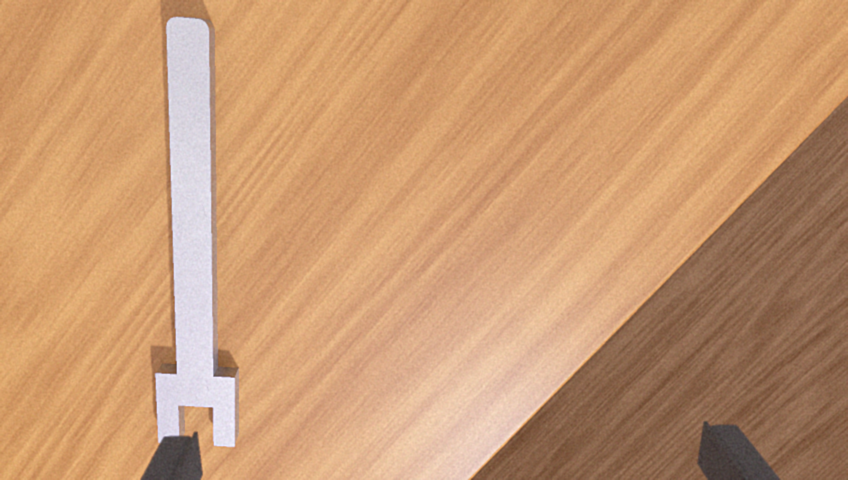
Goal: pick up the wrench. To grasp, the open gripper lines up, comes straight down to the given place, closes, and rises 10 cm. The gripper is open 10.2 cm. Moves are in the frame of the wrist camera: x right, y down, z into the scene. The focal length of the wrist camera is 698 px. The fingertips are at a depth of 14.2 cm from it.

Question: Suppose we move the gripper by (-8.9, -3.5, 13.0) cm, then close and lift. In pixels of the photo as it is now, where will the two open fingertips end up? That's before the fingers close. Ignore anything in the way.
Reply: (78, 261) and (342, 258)

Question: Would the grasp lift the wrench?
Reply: No

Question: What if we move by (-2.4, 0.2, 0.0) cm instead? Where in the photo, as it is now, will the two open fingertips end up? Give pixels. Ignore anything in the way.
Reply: (83, 464) and (584, 453)
